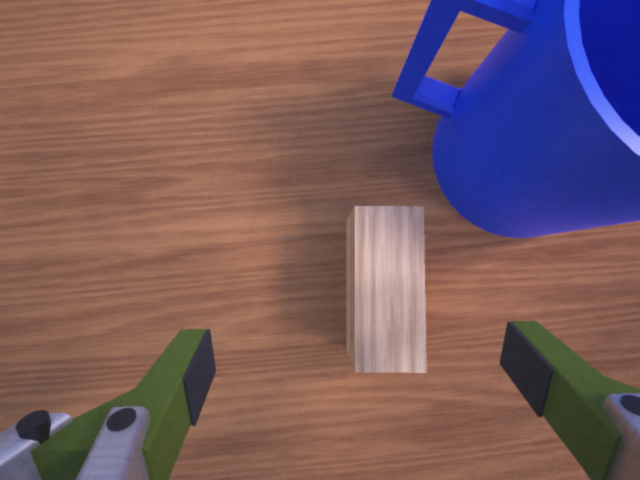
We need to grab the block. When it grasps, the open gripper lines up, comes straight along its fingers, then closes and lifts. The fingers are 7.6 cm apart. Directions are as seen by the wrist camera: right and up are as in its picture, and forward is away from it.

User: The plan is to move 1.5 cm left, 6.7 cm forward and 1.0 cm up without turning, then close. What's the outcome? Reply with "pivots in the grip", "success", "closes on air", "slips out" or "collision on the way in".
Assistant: collision on the way in
